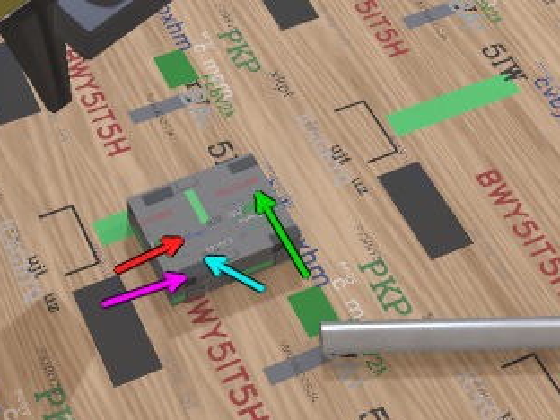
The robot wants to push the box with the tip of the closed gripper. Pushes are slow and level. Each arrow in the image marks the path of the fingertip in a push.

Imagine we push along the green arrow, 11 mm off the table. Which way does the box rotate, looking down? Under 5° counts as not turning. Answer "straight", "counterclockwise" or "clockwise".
counterclockwise

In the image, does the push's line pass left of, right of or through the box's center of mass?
Right of it

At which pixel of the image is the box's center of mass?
[212, 227]

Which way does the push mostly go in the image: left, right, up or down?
up

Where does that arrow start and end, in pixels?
From [306, 275] to [259, 195]
